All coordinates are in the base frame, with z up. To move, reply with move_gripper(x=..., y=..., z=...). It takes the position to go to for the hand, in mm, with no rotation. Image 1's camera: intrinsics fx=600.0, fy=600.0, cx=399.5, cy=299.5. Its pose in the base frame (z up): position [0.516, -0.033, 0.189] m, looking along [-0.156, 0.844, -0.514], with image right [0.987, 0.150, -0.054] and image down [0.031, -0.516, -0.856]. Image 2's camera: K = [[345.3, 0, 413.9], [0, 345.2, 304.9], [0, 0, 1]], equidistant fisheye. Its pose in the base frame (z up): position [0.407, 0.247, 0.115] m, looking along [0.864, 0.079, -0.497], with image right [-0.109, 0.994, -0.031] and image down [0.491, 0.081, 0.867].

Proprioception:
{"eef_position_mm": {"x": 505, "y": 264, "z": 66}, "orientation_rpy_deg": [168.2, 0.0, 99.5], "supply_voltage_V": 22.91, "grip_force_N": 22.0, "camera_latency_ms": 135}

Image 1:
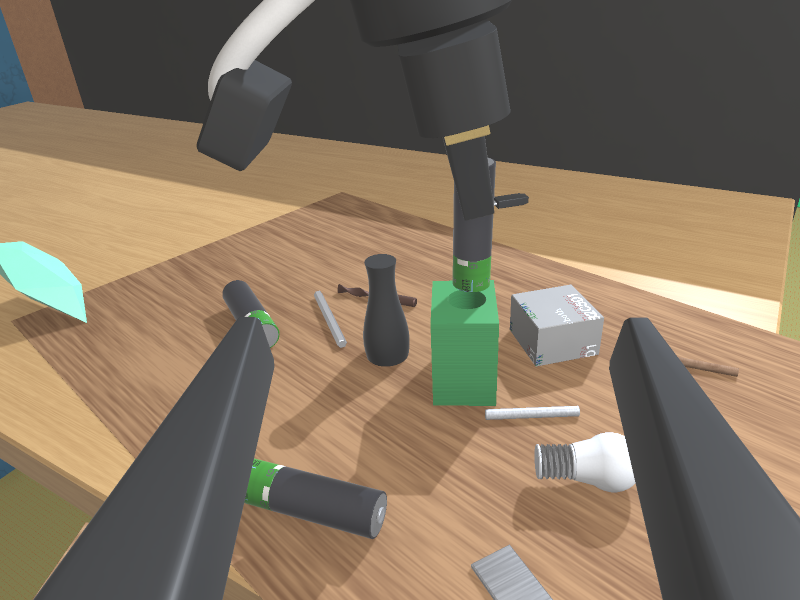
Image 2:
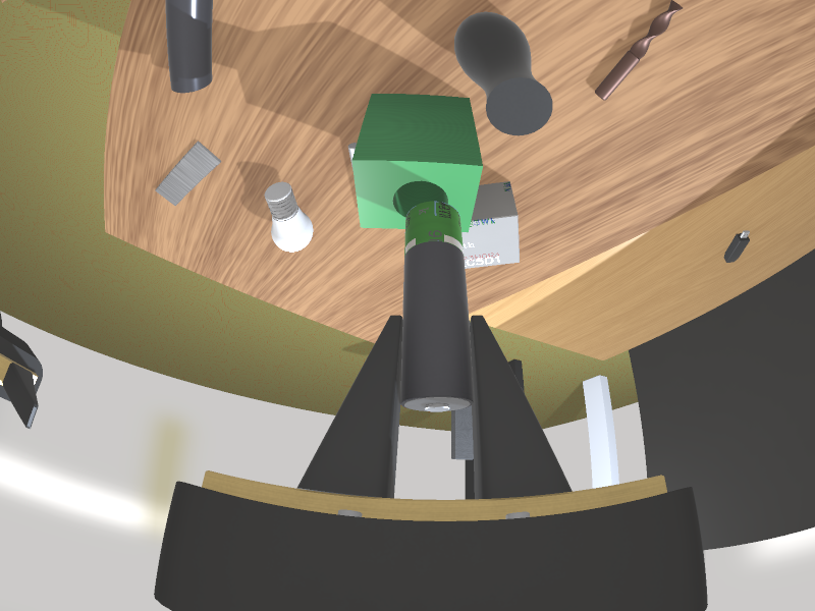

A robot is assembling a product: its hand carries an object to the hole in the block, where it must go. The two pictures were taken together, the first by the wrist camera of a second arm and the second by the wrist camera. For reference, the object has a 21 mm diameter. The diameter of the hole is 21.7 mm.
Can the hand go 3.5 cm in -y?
move_gripper(x=505, y=229, z=66)
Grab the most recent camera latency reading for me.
135 ms
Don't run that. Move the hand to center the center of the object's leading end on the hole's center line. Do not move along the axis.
move_gripper(x=503, y=259, z=66)
